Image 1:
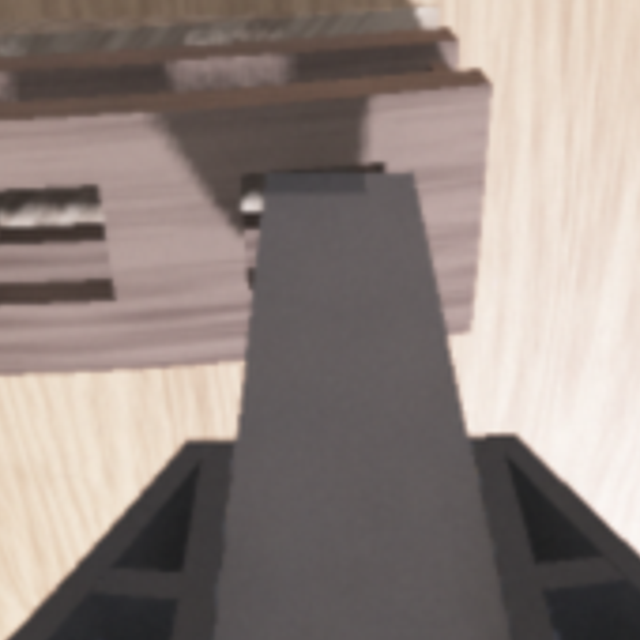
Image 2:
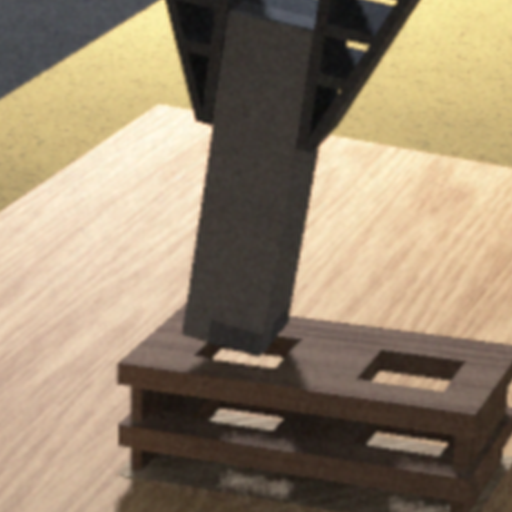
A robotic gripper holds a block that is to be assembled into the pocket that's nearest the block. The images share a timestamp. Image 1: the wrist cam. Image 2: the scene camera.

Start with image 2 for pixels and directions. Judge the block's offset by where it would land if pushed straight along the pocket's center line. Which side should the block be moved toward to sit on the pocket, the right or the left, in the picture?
right
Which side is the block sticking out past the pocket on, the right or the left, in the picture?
left
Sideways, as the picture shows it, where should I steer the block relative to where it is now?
Further right
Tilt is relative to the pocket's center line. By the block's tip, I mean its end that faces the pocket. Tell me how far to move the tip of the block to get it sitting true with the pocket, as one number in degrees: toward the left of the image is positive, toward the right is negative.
-7°
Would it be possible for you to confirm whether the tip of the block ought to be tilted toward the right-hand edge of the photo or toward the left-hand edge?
It ought to be tilted toward the right-hand edge.
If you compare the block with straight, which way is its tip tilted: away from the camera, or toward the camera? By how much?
Away from the camera, 8 degrees
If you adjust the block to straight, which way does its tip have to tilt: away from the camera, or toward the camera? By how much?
Toward the camera, 8 degrees
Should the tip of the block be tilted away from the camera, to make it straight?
No
